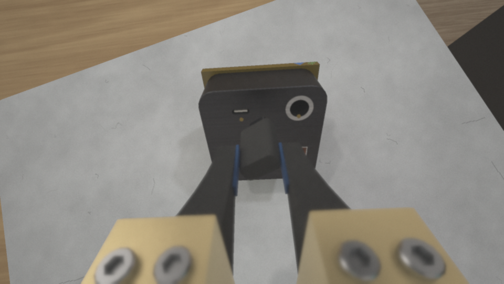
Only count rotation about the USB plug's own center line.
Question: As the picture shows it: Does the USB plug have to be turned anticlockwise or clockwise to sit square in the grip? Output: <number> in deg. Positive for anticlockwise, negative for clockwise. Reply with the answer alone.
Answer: -30
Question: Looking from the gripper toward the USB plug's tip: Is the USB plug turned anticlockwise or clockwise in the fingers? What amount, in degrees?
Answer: anticlockwise, 30°
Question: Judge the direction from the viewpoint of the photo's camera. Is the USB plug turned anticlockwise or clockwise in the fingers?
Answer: anticlockwise
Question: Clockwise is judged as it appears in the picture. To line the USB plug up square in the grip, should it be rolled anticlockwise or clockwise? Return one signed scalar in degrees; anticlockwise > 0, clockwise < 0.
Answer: -30
